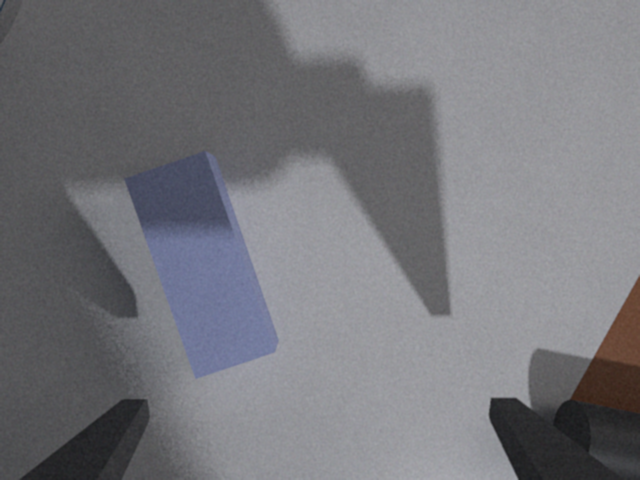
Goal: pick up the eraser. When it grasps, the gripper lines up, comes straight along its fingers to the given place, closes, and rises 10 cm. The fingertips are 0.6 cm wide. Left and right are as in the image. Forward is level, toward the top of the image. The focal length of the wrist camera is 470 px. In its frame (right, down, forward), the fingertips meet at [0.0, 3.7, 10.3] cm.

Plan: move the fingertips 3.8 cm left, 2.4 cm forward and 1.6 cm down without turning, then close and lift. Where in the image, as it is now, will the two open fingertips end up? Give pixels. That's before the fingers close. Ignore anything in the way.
[18, 289] and [317, 288]

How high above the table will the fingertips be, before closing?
0.3 cm

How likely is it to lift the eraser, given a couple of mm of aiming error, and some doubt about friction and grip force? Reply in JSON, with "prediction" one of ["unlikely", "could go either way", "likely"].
{"prediction": "likely"}
